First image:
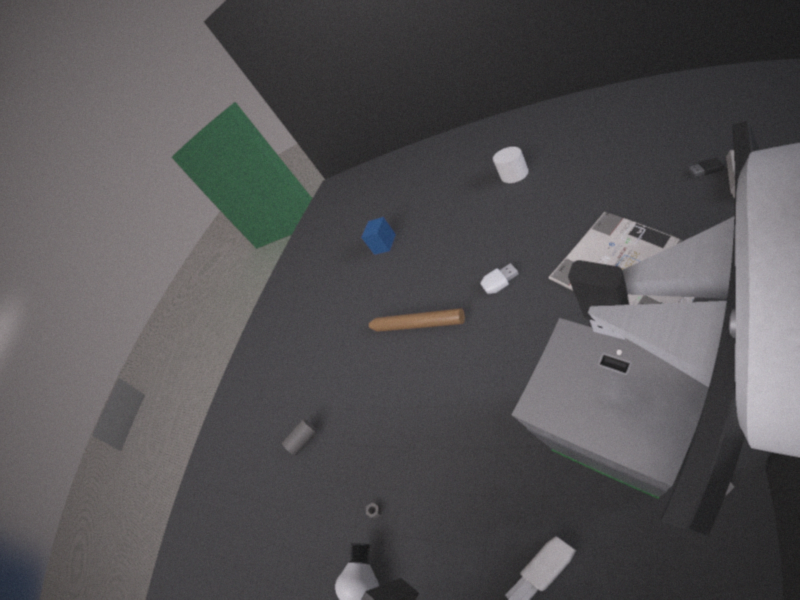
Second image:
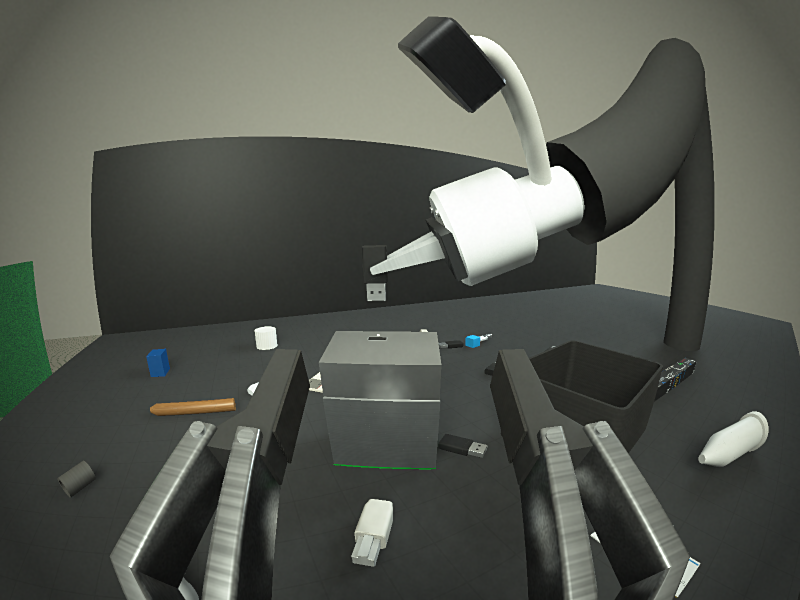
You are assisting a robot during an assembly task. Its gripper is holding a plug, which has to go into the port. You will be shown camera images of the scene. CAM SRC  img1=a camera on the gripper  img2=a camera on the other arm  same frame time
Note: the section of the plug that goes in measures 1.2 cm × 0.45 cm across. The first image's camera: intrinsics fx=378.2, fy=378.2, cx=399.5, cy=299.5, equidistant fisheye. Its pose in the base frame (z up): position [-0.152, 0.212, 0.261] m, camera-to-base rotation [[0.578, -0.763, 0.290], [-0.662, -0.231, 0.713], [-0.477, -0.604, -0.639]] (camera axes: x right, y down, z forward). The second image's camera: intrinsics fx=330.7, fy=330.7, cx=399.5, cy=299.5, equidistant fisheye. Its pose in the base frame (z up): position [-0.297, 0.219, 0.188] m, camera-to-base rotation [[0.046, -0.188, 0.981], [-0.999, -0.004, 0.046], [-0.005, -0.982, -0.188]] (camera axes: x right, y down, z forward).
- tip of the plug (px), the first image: [611, 330]
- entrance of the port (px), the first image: [614, 363]
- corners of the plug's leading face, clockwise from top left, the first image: [597, 320], [629, 328], [625, 340], [593, 331]
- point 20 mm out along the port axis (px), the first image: [610, 343]
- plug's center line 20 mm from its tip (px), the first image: [603, 301]
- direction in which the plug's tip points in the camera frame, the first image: [0.57, 0.49, 0.66]
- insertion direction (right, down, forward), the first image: [0.55, 0.50, 0.67]
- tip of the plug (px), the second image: [376, 299]
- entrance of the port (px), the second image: [377, 338]
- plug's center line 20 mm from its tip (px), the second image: [375, 270]
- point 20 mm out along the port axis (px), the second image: [376, 311]
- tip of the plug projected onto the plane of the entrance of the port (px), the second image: [378, 337]
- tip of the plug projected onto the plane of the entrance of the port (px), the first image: [617, 359]
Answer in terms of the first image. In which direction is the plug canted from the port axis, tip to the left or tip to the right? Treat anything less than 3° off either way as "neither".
neither
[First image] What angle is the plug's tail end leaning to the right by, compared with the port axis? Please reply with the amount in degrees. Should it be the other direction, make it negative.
-1
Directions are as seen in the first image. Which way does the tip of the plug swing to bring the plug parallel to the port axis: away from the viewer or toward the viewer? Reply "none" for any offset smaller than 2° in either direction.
none
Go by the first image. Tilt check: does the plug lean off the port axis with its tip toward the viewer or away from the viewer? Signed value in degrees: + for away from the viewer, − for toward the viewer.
1
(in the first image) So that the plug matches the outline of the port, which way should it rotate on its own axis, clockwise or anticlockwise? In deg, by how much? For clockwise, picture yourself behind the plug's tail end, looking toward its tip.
2° clockwise
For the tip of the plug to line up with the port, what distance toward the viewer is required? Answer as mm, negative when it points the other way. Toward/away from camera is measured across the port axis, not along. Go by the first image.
1.6
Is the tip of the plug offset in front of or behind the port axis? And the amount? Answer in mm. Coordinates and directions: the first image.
1.6 mm behind
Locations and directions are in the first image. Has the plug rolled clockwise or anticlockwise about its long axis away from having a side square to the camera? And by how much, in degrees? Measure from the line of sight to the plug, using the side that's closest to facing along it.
32° clockwise
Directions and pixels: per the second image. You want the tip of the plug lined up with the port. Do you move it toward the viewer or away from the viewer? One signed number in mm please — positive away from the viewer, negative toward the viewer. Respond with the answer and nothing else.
-2.0
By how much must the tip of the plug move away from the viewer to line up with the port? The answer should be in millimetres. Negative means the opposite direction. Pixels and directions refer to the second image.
-2.0
